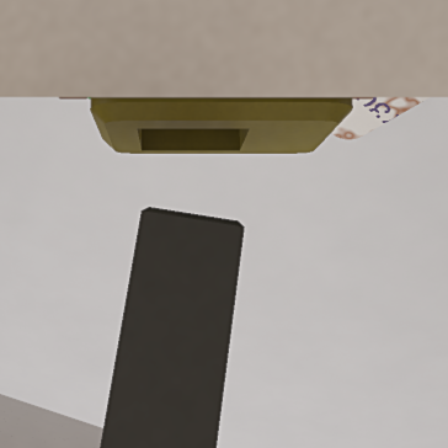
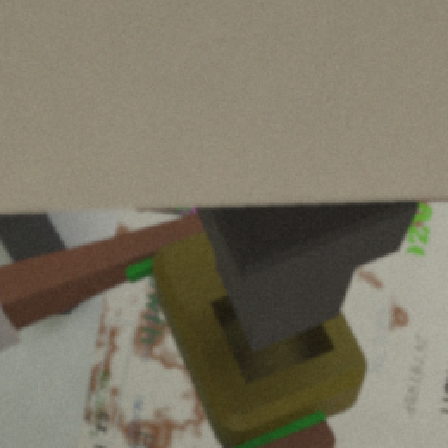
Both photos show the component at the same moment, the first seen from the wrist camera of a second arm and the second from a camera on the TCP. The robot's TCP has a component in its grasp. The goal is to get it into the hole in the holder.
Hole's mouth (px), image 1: (192, 140)
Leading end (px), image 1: (192, 222)
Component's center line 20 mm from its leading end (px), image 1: (174, 337)
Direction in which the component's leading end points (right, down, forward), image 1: [0.16, -0.93, 0.33]
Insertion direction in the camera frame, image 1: [0.00, -0.97, 0.25]
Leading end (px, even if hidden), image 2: (276, 293)
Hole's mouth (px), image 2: (271, 325)
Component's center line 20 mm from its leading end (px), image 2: (280, 263)
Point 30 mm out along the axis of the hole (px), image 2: (278, 257)
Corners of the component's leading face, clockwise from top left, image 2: (223, 273), (297, 243), (330, 314), (255, 345)
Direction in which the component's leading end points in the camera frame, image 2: [0.04, 0.31, 0.95]
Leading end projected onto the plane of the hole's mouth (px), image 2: (273, 325)
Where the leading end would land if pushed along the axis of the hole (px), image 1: (191, 140)
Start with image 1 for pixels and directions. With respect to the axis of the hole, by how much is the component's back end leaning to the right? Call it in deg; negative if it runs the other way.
-9
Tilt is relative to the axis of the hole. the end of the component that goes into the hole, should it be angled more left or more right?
left
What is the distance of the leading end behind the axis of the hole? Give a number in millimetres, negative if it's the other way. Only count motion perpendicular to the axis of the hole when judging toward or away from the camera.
0.4
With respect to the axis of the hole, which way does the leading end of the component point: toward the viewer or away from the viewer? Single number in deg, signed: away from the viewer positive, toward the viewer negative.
5
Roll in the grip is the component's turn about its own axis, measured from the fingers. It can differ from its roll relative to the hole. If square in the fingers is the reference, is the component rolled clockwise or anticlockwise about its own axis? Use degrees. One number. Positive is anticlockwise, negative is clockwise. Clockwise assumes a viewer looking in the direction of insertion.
21
